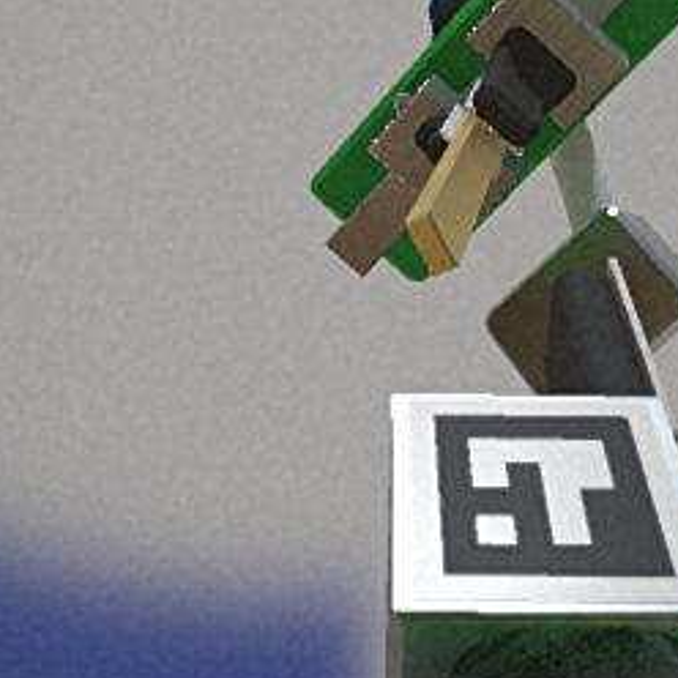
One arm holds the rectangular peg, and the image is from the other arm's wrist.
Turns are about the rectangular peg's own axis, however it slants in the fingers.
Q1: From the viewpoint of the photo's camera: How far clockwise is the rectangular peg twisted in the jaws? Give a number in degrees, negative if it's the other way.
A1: 21
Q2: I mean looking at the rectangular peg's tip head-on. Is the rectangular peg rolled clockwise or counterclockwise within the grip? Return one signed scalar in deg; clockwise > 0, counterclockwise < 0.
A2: 21
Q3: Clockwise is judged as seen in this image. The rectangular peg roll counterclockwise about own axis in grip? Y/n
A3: No
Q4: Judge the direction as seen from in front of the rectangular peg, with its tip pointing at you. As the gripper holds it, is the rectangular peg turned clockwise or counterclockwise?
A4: Clockwise
